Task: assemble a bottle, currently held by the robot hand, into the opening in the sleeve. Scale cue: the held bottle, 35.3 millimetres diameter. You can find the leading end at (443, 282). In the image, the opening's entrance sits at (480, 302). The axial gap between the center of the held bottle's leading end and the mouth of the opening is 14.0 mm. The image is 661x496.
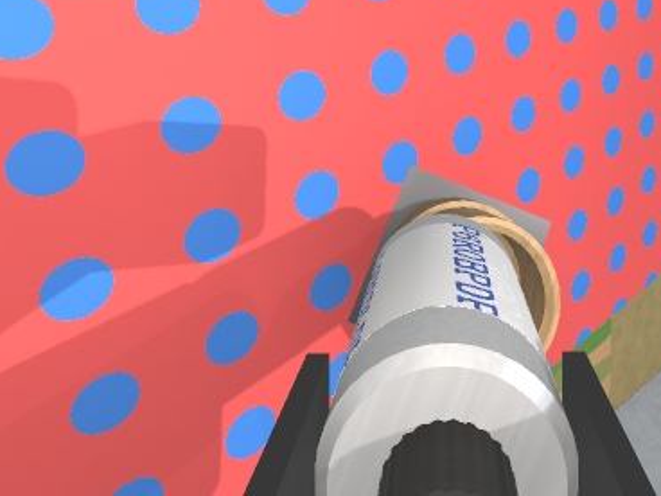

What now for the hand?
Tilt the bottle's tail end 8.0° to the right and 9.3° toward the top of the picture, pivoting on its leading end. Shift the bottle 12.3 mm to the right and 8.6 mm toward the bottom of the picture. Then guide it straight in.

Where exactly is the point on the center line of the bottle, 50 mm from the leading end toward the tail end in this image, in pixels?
(446, 406)

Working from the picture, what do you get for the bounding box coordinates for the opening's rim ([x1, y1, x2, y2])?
[411, 230, 547, 377]

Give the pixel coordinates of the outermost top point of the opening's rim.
(480, 230)

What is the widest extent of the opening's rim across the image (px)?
148 px

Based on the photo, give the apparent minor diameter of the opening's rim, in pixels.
135 px

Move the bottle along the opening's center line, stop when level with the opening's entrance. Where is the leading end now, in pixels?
(436, 271)
